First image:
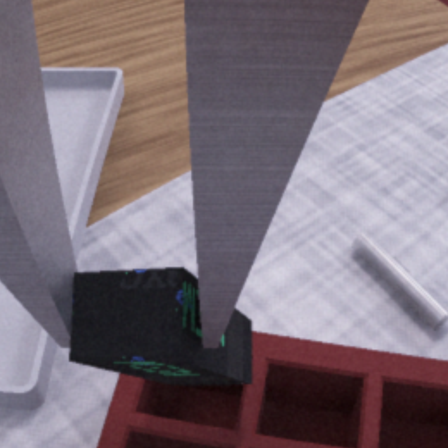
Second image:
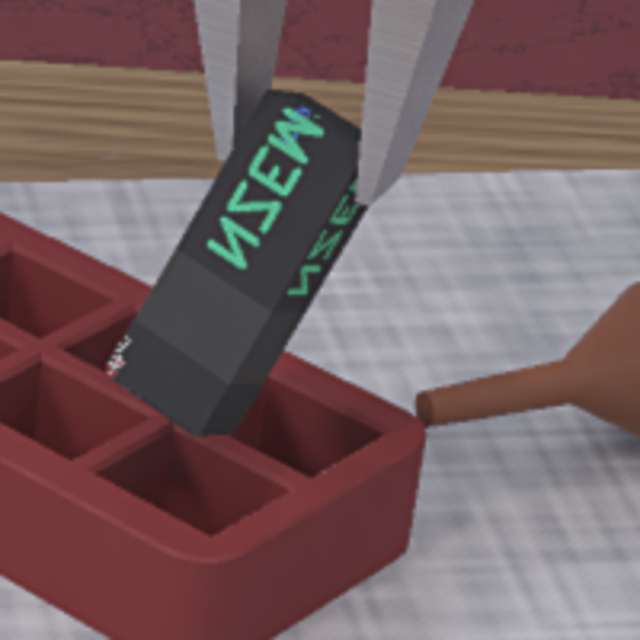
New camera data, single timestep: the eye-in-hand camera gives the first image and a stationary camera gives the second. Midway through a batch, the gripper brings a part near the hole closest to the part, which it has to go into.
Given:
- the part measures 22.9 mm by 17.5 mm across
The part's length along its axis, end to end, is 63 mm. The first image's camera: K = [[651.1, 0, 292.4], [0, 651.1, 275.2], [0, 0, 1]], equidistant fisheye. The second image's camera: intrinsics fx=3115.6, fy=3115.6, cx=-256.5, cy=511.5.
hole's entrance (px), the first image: (193, 383)
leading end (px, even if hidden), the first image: (212, 353)
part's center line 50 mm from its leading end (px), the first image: (147, 325)
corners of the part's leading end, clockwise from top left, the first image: (177, 326), (250, 324), (250, 381), (176, 382)
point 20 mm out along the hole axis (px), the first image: (189, 348)
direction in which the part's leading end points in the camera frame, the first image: [0.15, 0.23, 0.96]
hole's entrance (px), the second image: (192, 477)
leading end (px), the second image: (167, 405)
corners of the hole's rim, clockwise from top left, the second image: (94, 469), (174, 424), (291, 485), (211, 533)
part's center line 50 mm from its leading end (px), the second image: (299, 180)
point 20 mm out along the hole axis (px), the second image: (202, 390)
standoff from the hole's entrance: 1.49 cm
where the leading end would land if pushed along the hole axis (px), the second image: (160, 470)
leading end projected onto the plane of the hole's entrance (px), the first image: (213, 379)

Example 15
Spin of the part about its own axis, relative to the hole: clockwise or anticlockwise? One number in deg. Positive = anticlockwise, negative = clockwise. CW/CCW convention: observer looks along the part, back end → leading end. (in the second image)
+7.5

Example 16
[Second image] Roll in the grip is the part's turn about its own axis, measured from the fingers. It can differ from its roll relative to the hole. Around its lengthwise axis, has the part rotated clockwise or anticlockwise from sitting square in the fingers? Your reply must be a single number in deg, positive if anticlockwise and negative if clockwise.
-1.2

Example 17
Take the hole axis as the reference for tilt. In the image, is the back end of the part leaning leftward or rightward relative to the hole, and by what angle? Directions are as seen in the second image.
Rightward, 23.3°

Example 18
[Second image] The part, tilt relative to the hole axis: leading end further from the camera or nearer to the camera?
nearer

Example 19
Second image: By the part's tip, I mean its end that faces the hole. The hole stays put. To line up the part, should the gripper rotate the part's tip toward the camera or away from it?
Rotate the tip 16.6° away from the camera.

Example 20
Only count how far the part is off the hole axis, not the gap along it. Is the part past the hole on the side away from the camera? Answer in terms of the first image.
Yes

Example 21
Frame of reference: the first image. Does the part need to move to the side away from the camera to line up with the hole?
No
